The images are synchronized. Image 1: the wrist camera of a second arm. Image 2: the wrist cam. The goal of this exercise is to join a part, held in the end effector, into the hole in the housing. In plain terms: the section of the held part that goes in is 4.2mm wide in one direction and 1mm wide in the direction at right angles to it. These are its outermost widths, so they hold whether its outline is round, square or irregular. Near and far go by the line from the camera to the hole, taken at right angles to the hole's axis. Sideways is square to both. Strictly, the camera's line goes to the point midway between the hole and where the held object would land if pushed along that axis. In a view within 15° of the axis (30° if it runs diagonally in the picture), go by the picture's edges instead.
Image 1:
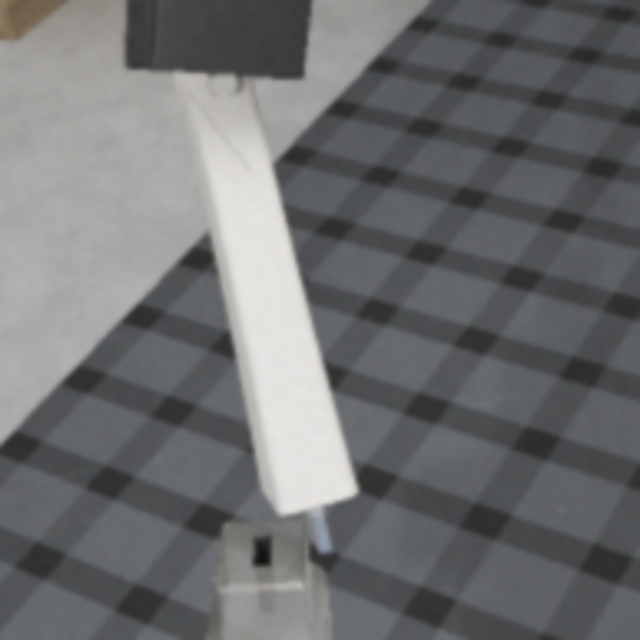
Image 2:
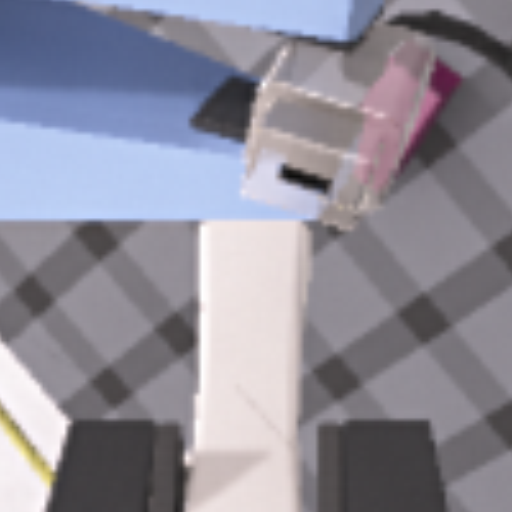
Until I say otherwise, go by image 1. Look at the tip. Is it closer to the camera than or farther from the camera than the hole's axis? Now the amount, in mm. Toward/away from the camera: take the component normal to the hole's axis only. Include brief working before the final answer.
Image 1: tip at [321, 544], hole at [262, 551]
Image 2: tip at [255, 231], hole at [304, 180]
Let g be the gap along the axis, d the offset away from image 1's camera, and s the offset to the right in image 1
s ≈ 5.1 mm
In image 1 it looks 0.0 mm out along the axis: 0.84 g + 0.55 d - 0.01 s = 0.0
In image 2 it looks -2.0 mm across the axis (right is positive): 0.97 d + 0.24 s = -2.0
Solving: g = 2.2 mm, d = -3.3 mm
Answer: Closer, 3.3 mm
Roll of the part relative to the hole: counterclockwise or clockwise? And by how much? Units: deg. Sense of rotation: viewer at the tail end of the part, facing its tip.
Counterclockwise, 13°
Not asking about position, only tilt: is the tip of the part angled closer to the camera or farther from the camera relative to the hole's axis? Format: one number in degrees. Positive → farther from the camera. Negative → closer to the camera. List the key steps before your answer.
If it were straight, the part would be seen about 57° from end-on
It's seen about 70° from end-on
Its tail end leans 70 - 57 = 13° farther from the camera, so its tip points closer to the camera
Answer: -13
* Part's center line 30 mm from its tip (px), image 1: [239, 192]
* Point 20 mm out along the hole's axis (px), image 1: [241, 343]
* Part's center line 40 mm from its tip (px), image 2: [245, 483]
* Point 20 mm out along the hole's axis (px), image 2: [244, 300]
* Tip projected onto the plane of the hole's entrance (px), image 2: [261, 218]
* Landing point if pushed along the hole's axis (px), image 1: [323, 566]
